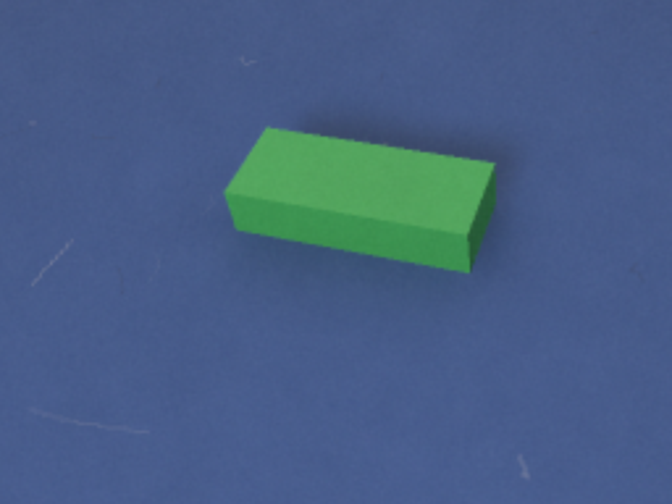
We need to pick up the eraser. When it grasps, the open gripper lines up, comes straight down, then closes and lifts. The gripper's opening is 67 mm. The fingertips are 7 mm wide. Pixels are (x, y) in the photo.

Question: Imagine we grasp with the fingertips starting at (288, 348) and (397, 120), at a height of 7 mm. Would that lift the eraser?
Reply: Yes.
